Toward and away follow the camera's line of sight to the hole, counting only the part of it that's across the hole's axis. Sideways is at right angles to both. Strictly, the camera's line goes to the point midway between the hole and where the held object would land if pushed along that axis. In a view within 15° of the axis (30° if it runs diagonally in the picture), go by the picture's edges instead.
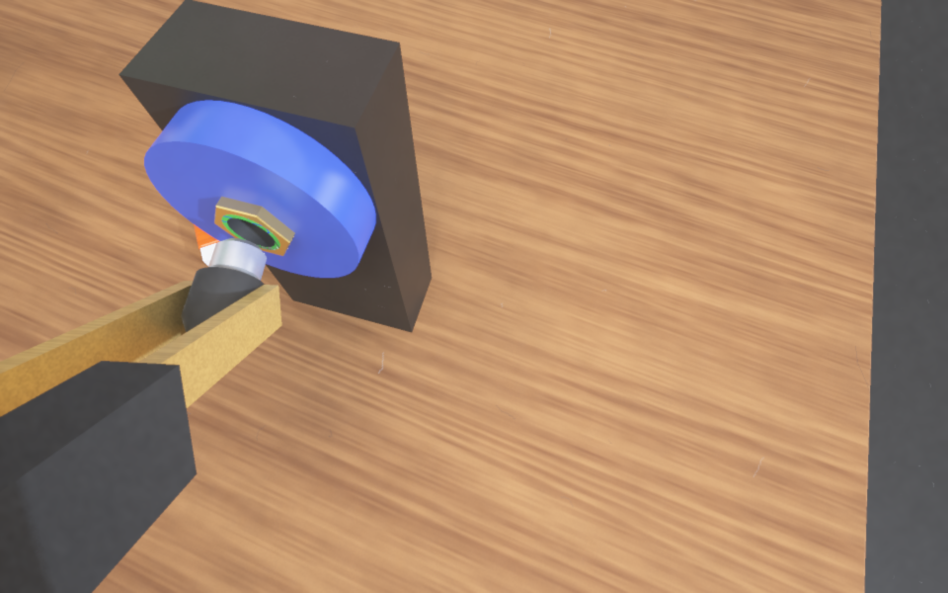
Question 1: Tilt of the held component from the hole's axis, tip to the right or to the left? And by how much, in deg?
11° left

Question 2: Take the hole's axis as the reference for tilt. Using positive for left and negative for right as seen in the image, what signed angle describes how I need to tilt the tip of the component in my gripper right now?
-11°

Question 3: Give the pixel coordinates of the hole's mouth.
x=251, y=233

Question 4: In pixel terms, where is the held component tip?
x=243, y=247

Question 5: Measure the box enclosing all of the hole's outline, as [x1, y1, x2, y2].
[227, 217, 275, 247]

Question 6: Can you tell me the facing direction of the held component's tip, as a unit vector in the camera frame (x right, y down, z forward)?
[0.05, -0.90, 0.43]

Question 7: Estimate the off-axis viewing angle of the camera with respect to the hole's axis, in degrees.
68

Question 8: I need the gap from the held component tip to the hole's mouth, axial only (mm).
6.1

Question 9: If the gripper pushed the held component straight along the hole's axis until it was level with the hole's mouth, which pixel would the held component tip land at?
x=251, y=232
